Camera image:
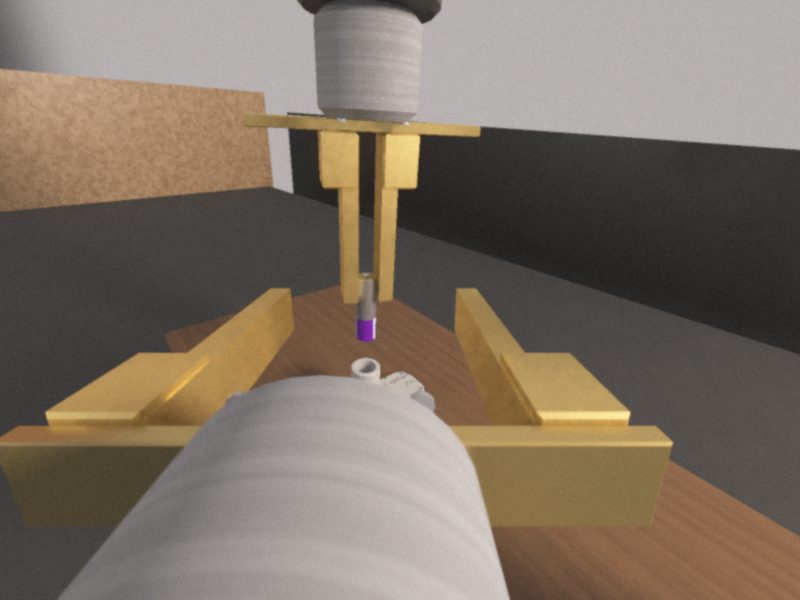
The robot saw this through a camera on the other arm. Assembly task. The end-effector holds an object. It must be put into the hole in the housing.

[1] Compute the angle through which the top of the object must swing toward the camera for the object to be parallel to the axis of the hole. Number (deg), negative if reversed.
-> 0
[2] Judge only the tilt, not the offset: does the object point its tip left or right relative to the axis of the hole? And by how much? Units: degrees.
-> 0°
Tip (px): (365, 336)
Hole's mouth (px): (365, 366)
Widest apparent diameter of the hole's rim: 21 px
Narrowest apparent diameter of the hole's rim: 13 px
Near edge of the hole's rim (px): (365, 373)
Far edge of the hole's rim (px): (365, 360)
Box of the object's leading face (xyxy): [356, 331, 375, 342]
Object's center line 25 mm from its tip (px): (366, 307)
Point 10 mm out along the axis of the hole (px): (365, 356)
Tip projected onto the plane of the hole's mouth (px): (365, 367)
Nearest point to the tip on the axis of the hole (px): (366, 336)
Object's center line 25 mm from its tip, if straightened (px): (366, 307)
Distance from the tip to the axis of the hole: 0.8 mm
